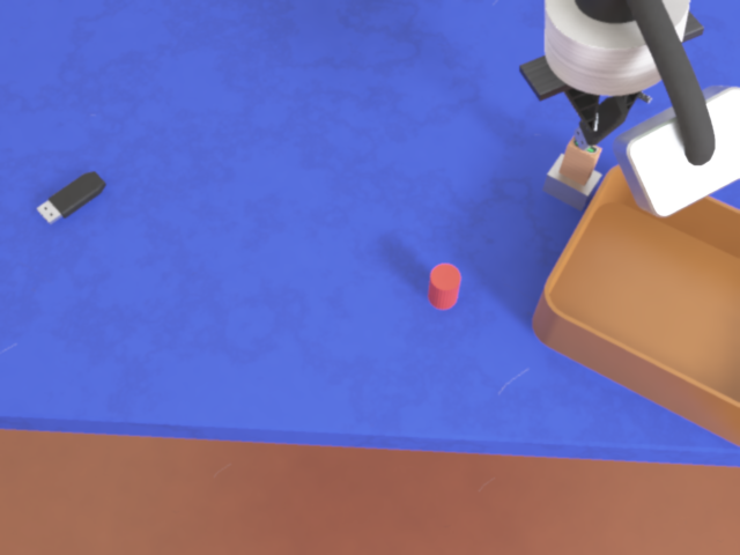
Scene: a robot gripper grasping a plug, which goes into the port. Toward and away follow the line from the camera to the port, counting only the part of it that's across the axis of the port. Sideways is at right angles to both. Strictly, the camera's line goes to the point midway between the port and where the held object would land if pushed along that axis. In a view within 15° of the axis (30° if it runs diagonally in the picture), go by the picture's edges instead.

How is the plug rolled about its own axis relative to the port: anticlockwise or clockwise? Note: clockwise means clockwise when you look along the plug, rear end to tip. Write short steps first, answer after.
Across its tip, its midline runs from [574, 130] to [583, 150]
Matched to the port, that would run from [570, 132] to [588, 148]
So it's rolled about 35° clockwise
So: clockwise

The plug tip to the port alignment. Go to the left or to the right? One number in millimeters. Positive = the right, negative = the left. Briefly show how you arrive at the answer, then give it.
Tip at [579, 140], port at [585, 146]
Gap along the axis ≈ 2.3 mm
Pushed straight in, it lands at [578, 142]
Its miss has a component of 7.4 px to the left
Scale that way ≈ 1.69 px/mm
Offset = 7.4 / 1.69 = 4.4 mm
So: 4.4

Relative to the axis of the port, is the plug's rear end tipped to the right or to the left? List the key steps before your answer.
Tip at [579, 140]
30 mm back along its center line: [608, 116]
If it were straight, that would be at [590, 108]
The difference has a component of 19.2 px to the right
At about 1.79 px/mm, that's 19.2 / 1.79 = 10.7 mm
Its rear end leans asin(10.7 / 30) = 21° that way, so its tip points to the left
So: right
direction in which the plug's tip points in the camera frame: [-0.34, 0.33, 0.88]
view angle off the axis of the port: 38°
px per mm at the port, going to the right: 1.7
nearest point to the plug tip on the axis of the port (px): [585, 143]
